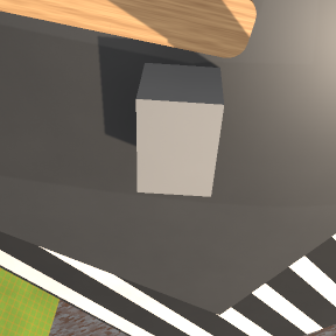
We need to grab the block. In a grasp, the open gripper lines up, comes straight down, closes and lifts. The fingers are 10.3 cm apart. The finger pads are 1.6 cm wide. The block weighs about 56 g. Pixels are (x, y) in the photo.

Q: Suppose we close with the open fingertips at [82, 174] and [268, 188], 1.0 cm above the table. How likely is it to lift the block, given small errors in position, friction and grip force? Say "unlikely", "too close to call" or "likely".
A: unlikely
